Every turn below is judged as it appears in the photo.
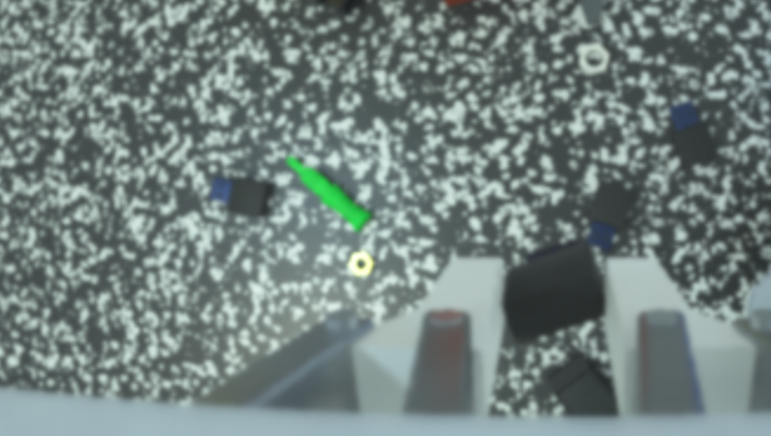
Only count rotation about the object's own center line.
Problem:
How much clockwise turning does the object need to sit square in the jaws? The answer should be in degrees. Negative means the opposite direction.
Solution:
20

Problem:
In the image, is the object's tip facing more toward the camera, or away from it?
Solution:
Away

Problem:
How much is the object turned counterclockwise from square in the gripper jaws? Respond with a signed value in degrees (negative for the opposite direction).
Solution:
20
